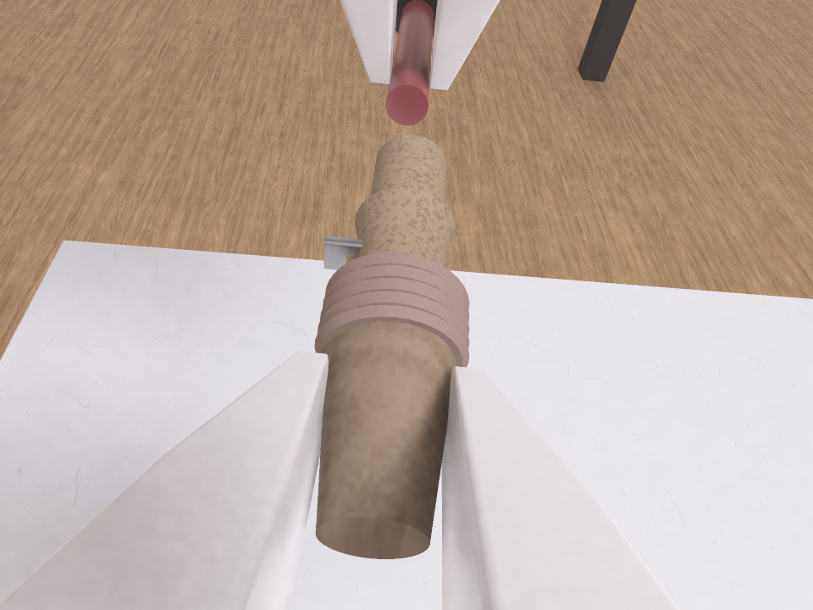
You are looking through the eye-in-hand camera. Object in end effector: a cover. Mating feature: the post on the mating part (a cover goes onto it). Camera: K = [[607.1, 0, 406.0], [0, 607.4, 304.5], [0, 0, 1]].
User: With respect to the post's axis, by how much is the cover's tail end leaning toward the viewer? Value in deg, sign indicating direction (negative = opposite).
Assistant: -6.7
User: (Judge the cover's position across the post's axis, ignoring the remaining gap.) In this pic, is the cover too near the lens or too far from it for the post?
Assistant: Too far
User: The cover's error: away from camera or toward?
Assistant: Away from the camera.
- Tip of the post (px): [407, 105]
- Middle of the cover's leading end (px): [411, 164]
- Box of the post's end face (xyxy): [385, 84, 428, 125]
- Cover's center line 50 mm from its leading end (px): [393, 339]
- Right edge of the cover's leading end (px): [446, 168]
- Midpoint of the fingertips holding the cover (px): [387, 396]
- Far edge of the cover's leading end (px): [408, 192]
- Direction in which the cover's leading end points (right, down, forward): [0.07, -0.76, 0.65]
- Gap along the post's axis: 20 mm
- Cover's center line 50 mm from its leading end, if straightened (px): [396, 316]
